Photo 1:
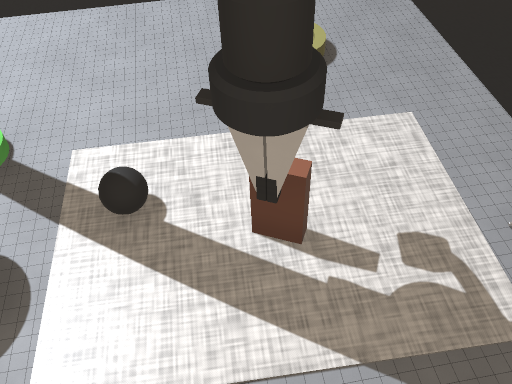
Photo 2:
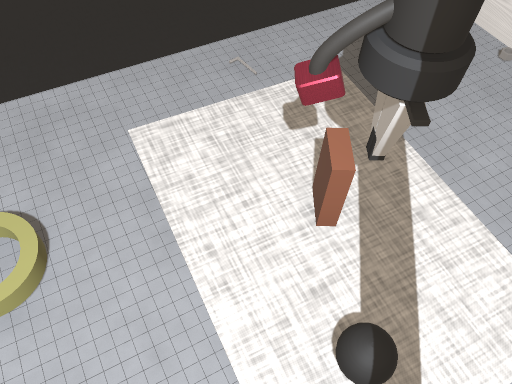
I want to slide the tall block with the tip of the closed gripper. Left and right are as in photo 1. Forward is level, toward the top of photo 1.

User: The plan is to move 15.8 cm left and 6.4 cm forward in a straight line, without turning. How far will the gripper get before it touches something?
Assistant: All the way
